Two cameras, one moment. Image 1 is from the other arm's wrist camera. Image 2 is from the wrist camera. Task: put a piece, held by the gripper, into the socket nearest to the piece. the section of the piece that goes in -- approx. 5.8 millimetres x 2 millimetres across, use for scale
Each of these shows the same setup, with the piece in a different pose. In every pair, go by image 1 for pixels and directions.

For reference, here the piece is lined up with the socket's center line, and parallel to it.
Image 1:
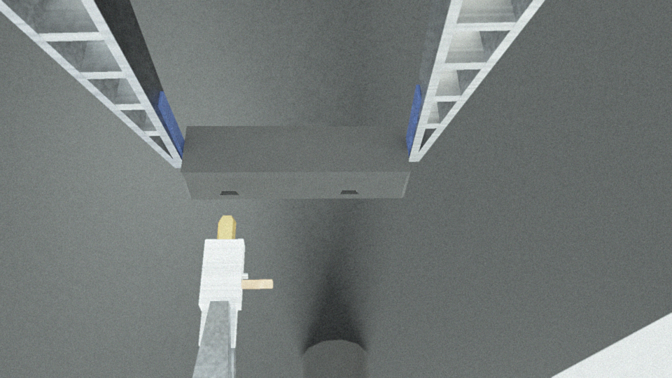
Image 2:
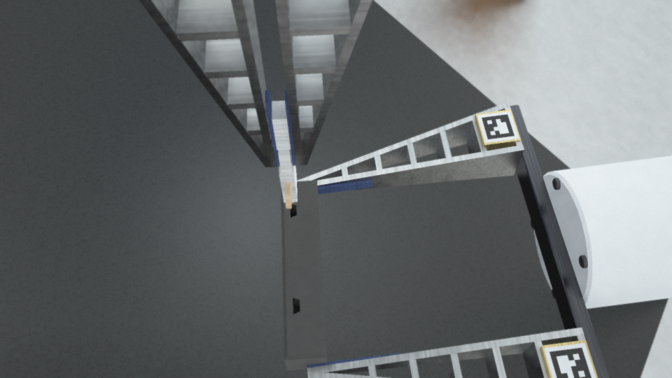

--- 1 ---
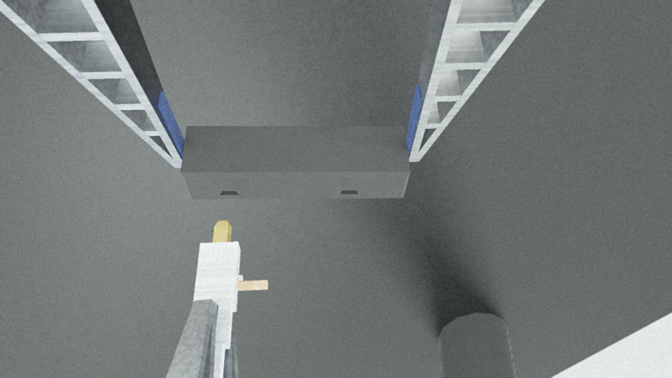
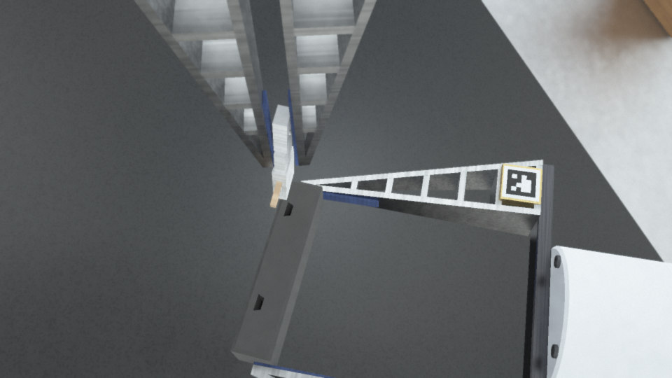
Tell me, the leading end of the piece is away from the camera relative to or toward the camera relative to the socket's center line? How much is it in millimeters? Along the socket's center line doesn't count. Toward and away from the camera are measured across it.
Away, 1.9 mm
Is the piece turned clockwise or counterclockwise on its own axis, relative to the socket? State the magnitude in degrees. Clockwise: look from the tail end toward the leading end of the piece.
Counterclockwise, 3°
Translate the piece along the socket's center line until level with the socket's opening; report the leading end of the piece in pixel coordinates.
(225, 196)

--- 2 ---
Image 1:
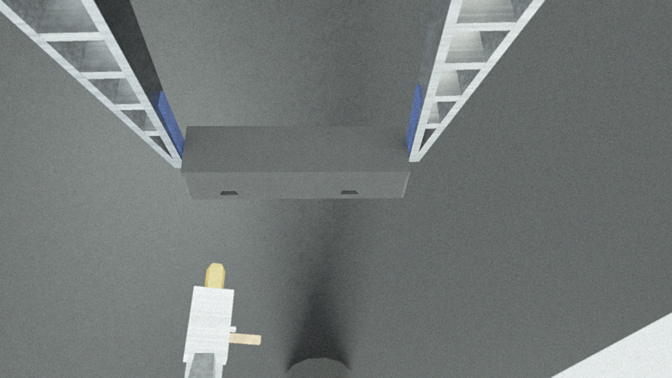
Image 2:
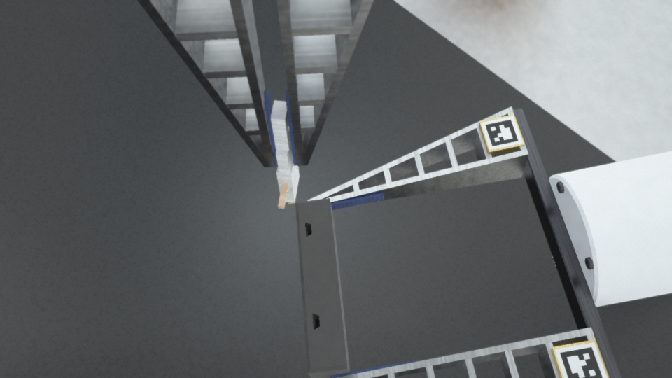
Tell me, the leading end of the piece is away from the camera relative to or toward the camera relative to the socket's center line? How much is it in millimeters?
Away, 3.7 mm
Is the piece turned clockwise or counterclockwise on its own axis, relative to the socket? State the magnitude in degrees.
Clockwise, 12°
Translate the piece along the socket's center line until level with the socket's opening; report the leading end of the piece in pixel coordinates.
(222, 198)

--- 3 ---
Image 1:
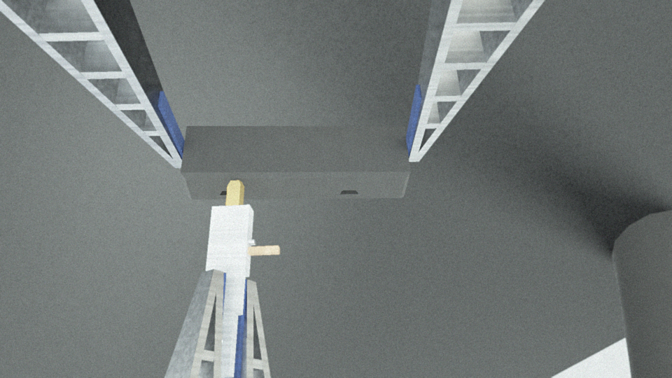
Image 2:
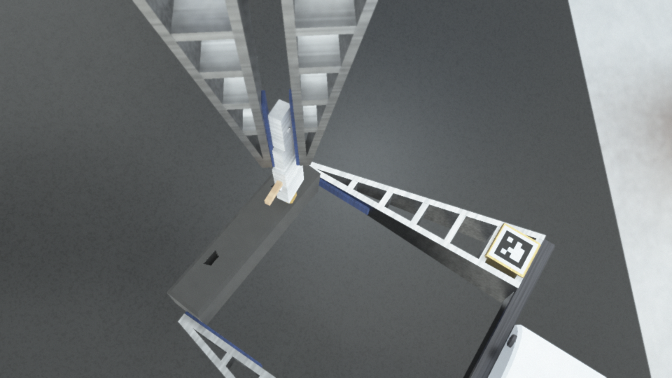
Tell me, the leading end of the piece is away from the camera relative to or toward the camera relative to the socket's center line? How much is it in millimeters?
Toward, 9.9 mm
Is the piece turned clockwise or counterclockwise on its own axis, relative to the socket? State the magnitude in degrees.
Counterclockwise, 9°
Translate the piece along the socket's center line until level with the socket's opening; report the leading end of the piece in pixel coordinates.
(235, 177)

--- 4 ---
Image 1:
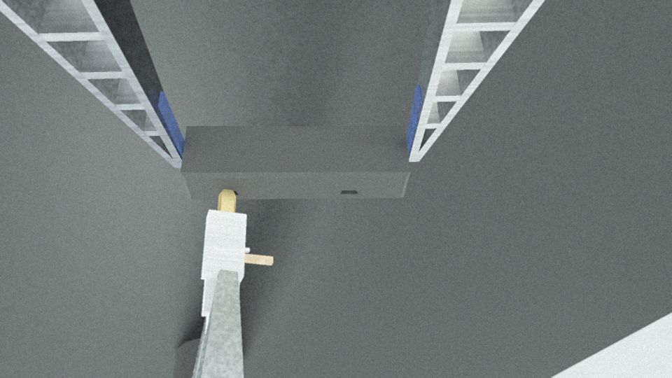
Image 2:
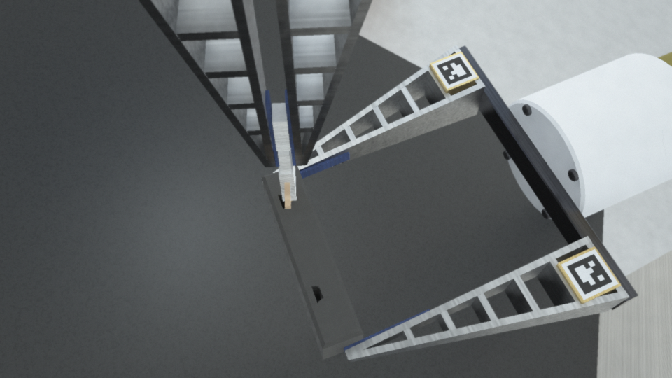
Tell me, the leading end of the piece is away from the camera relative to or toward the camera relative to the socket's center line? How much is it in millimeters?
Toward, 3.0 mm
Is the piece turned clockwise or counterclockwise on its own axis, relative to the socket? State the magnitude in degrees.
Clockwise, 17°
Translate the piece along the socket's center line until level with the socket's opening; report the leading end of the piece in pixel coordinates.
(228, 188)

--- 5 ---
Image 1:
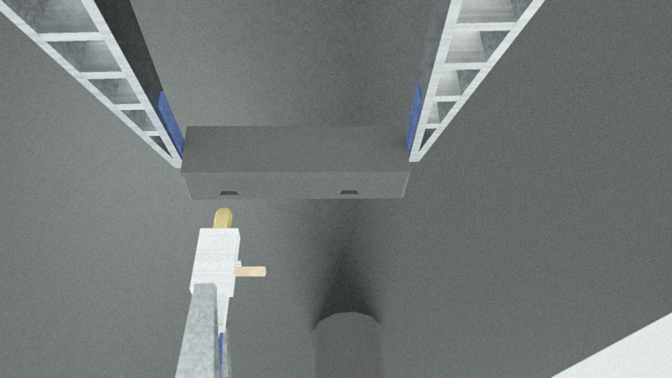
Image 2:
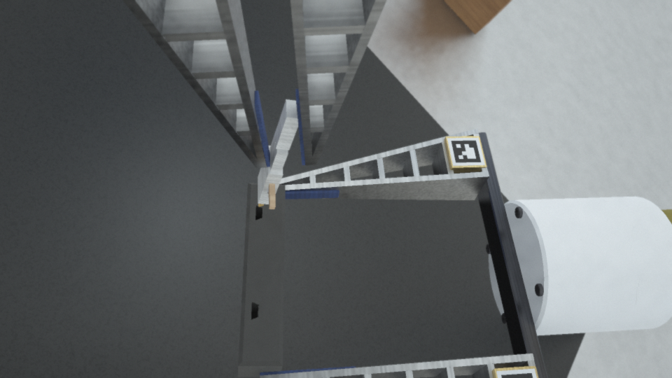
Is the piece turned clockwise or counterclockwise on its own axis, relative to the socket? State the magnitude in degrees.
Counterclockwise, 2°
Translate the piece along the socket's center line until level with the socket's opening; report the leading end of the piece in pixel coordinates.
(225, 193)
